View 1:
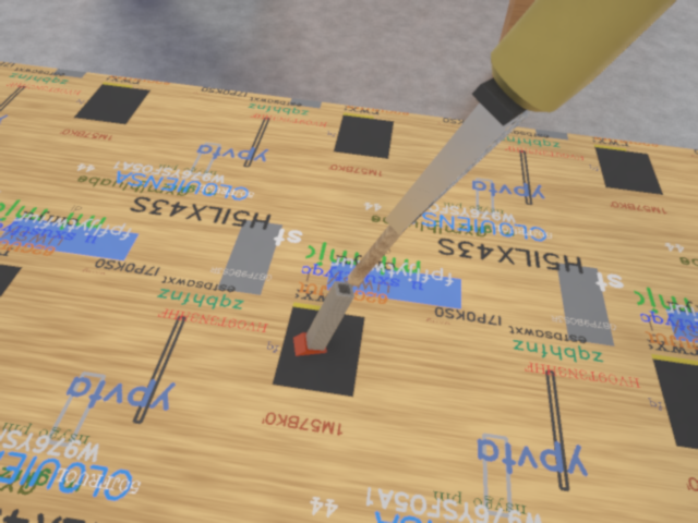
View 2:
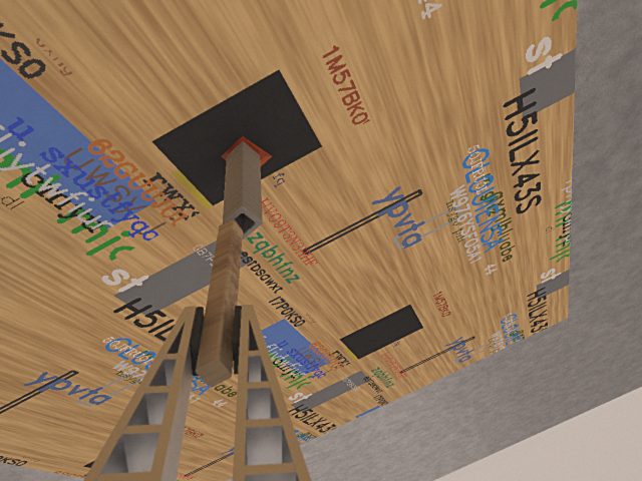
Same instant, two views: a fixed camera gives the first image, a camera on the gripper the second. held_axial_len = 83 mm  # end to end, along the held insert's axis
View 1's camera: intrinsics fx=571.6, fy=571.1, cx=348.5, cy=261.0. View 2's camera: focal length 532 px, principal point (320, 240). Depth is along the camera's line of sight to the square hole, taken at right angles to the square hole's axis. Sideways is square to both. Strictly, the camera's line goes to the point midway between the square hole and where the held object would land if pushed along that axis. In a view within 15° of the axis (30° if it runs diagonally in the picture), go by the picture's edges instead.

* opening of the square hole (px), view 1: (344, 288)
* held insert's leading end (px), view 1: (353, 280)
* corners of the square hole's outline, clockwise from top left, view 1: (338, 283), (349, 284), (351, 294), (339, 292)
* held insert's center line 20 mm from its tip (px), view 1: (368, 262)
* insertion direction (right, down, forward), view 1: [-0.36, 0.67, 0.65]
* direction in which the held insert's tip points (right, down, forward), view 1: [-0.47, 0.60, 0.65]
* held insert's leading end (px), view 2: (230, 229)
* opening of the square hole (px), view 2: (242, 223)
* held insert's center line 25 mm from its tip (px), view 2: (226, 262)
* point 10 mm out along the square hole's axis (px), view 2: (242, 238)
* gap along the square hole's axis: 5.6 mm
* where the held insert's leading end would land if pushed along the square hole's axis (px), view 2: (231, 221)
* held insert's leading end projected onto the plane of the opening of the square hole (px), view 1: (349, 286)

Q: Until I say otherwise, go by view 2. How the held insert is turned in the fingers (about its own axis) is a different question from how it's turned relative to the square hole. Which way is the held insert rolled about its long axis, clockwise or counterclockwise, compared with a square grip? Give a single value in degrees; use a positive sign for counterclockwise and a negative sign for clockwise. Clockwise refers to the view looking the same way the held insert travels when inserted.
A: 30.5

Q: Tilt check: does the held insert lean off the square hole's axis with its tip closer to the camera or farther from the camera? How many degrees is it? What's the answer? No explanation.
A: 7.6° farther

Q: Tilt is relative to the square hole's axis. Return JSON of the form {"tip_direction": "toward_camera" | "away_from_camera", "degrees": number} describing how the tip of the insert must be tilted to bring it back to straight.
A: {"tip_direction": "toward_camera", "degrees": 7.6}

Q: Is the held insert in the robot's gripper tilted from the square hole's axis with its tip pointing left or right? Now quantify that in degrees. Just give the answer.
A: 1.9° right

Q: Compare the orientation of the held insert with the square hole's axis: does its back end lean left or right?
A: left

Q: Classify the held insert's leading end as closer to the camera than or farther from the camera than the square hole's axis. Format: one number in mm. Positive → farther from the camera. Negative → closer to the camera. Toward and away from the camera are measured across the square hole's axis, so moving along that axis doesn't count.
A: -0.8

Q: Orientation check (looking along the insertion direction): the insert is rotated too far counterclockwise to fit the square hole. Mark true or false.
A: False

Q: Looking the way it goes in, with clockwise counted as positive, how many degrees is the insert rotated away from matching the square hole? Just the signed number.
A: +14.9

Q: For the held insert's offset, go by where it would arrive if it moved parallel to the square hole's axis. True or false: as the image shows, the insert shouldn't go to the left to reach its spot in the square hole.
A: True

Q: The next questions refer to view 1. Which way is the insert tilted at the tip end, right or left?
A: Left
